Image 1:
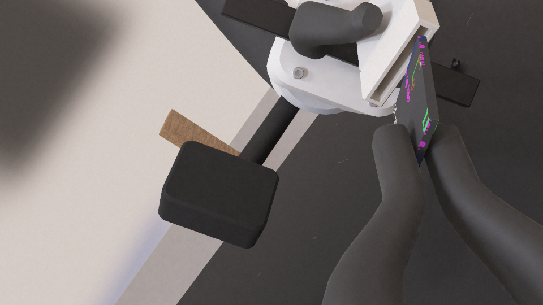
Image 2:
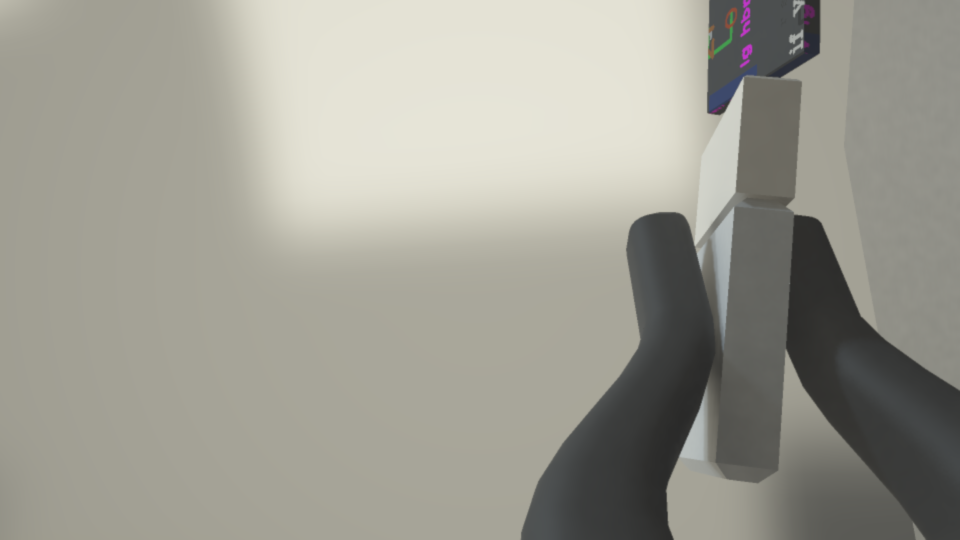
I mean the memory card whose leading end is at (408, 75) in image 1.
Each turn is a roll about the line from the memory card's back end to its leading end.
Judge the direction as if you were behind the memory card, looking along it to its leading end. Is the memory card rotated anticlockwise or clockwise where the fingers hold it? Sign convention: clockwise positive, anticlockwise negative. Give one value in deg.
5
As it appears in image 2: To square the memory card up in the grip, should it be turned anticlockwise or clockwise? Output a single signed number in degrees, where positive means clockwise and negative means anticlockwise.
5
